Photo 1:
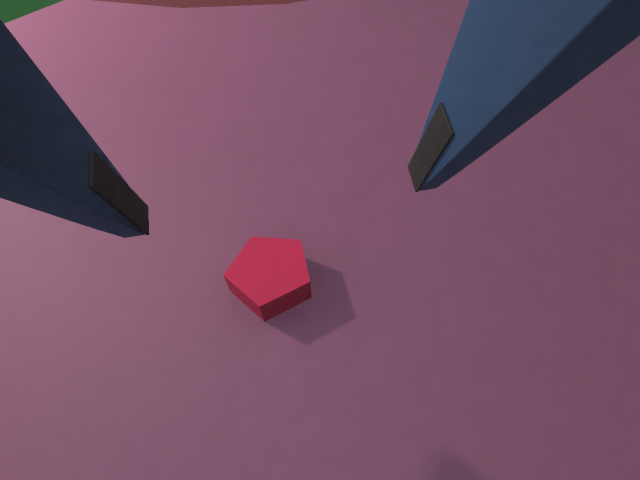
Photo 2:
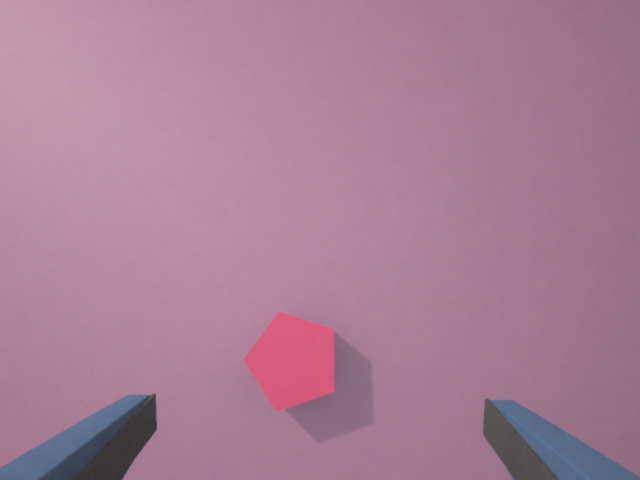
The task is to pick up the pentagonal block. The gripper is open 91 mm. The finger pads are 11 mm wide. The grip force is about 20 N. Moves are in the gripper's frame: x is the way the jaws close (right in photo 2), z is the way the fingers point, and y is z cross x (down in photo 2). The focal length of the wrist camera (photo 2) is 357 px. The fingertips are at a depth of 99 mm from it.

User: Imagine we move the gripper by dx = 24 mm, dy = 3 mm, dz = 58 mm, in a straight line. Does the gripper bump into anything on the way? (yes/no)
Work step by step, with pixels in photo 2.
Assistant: Path of the gripper's tip: [319, 413] to [375, 345]
Height above the table: 67 mm to 11 mm
After 58 mm, a finger hits the pentagonal block at [265, 358].
Answer: yes
